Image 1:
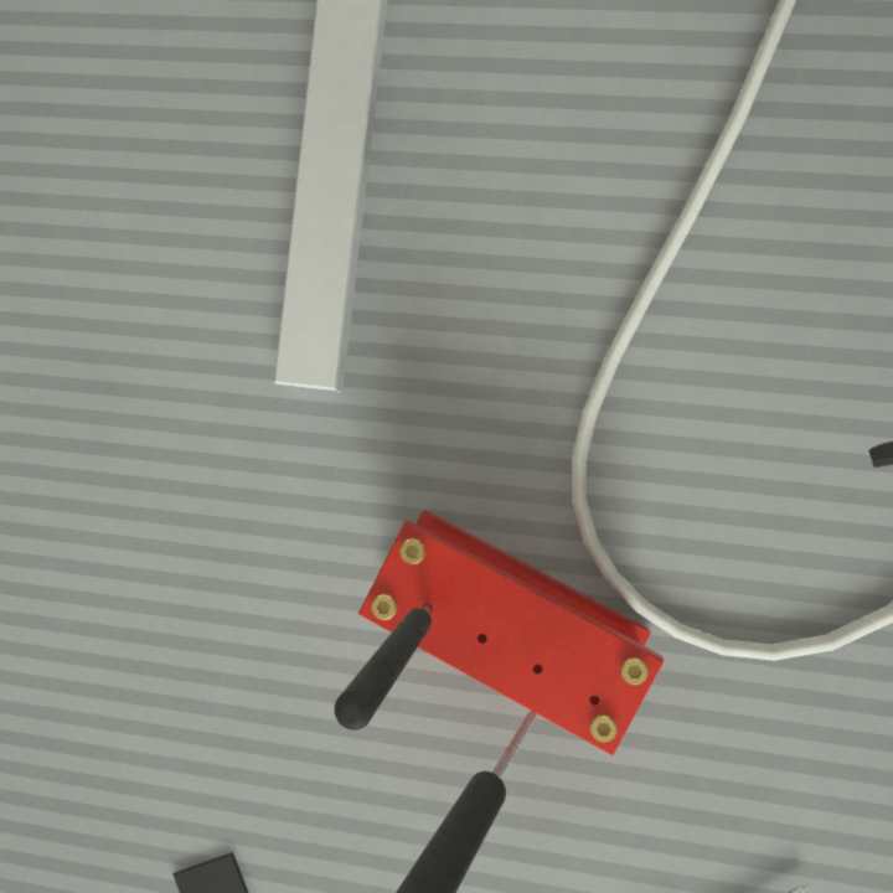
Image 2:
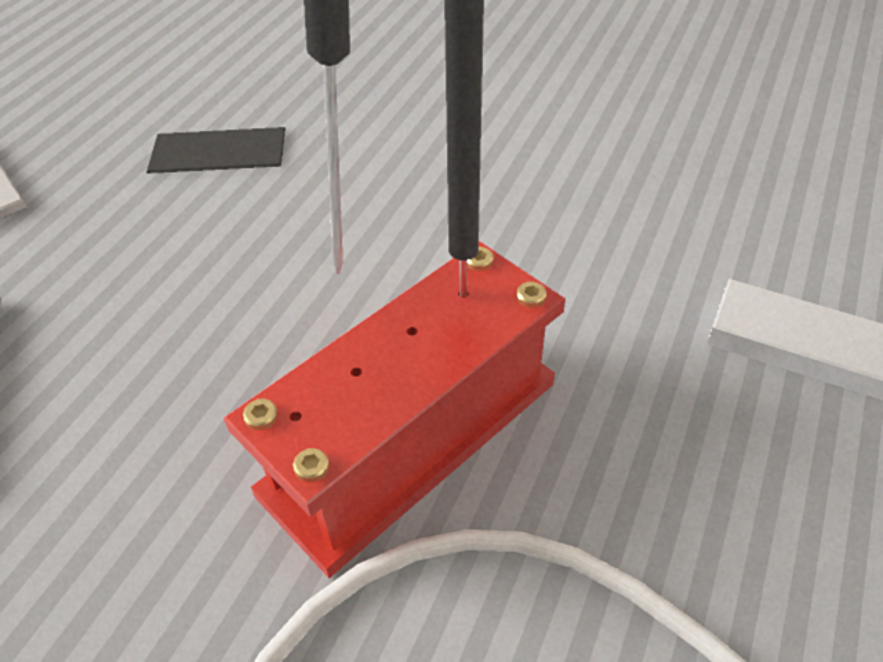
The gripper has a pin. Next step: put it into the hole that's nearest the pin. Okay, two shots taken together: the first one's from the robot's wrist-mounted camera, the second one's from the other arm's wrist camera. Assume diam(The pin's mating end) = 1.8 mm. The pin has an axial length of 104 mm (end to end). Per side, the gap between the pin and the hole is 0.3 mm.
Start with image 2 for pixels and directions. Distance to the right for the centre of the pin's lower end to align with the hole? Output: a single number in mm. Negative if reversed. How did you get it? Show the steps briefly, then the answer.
Tip at (338, 274), hole at (356, 372)
Gap along the axis ≈ 28.6 mm
Pushed straight in, it lands at (354, 371)
Its miss has a component of 1.8 px to the left
Scale that way ≈ 4.84 px/mm
Offset = 1.8 / 4.84 = 0.4 mm
Answer: 0.4
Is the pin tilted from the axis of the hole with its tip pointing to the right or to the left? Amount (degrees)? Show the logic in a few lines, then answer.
Tip at (338, 274)
30 mm back along its center line: (331, 120)
If it were straight, that would be at (315, 135)
The difference has a component of 18.5 px to the right
At about 6.5 px/mm, that's 18.5 / 6.5 = 2.8 mm
Its rear end leans asin(2.8 / 30) = 5° that way, so its tip points to the left
Answer: left, 5°
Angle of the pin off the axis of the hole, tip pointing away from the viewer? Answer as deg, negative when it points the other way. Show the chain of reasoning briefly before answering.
If it were straight, the pin would be seen about 45° from end-on
It's seen about 53° from end-on
Its rear end leans 53 - 45 = 8° away from the viewer, so its tip points toward the viewer
Answer: -8
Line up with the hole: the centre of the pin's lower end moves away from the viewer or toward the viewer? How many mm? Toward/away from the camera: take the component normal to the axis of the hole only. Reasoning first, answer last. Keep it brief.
Image 2: tip at (338, 274), hole at (356, 372)
Image 1: tip at (534, 710), hole at (537, 669)
Let g be the gap along the axis, d the offset away from image 2's camera, and s the offset to the right in image 2
s ≈ -0.4 mm
In image 2 it looks 18.0 mm out along the axis: 0.62 g + 0.78 d = 18.0
In image 1 it looks 0.0 mm across the axis (right is positive): -0.83 d - 0.56 s = 0.0
Solving: g = 28.7 mm, d = 0.3 mm
Answer: toward, 0.3 mm
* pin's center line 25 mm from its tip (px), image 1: (508, 754)
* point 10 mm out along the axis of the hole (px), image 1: (536, 681)
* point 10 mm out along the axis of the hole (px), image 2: (351, 341)
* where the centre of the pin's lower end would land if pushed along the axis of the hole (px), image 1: (537, 670)
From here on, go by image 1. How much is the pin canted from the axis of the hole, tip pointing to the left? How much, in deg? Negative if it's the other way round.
-10
